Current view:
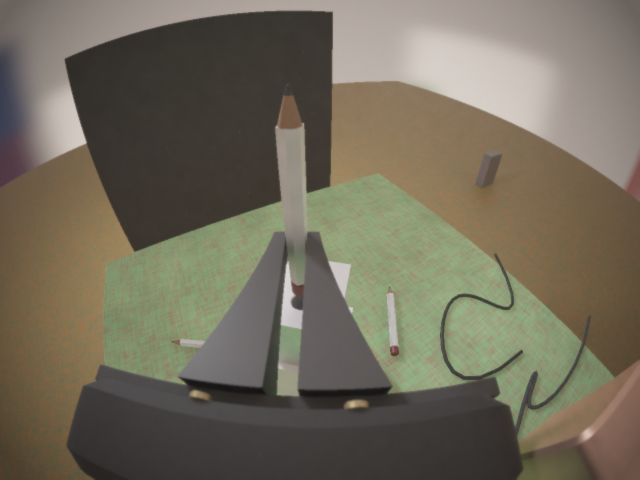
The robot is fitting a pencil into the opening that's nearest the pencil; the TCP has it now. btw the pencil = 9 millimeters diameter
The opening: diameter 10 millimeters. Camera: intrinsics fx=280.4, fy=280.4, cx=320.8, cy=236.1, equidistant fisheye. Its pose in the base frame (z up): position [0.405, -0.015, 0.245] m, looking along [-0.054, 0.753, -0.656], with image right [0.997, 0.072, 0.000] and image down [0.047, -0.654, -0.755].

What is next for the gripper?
It's lined up and straight, so slide it straight in.
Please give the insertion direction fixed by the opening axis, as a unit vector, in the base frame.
[0.00, 0.00, -1.00]
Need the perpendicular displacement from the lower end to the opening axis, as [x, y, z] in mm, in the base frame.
[-0.4, -0.1, 0.0]
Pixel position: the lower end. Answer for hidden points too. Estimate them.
[301, 290]
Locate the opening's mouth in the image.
[301, 301]
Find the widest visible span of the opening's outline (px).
20 px
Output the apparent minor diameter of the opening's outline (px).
16 px
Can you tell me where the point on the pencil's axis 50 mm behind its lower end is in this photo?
[294, 203]
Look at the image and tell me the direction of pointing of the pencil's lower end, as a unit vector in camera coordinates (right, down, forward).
[0.00, 0.76, 0.66]
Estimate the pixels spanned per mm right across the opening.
2.0
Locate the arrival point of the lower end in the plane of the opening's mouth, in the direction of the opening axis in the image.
[302, 301]
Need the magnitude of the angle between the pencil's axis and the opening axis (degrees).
0°
